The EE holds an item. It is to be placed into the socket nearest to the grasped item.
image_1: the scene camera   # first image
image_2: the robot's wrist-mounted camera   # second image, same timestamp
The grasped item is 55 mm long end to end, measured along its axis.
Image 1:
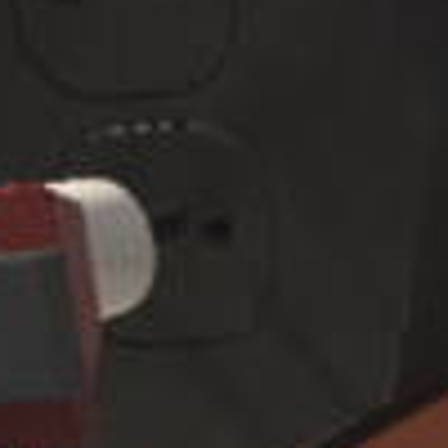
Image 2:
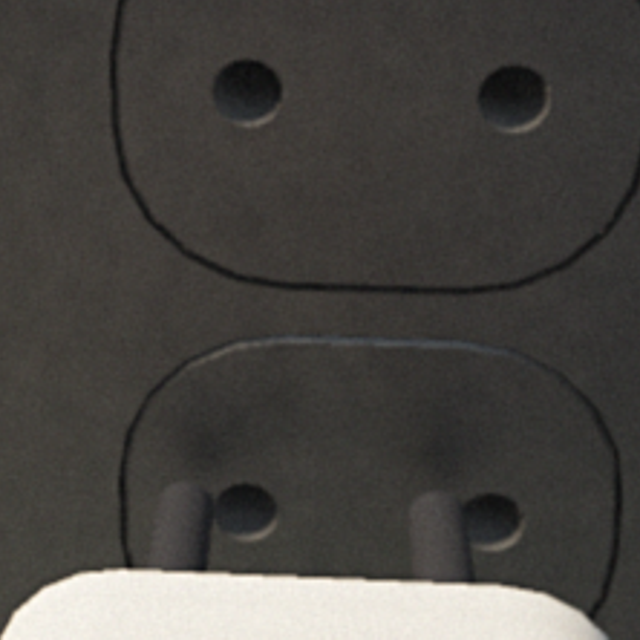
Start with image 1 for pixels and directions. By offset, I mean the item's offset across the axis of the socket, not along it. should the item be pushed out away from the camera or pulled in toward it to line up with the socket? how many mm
pulled in toward the camera, 4 mm
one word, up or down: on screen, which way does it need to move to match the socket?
down
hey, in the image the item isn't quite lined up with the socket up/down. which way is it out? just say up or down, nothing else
up
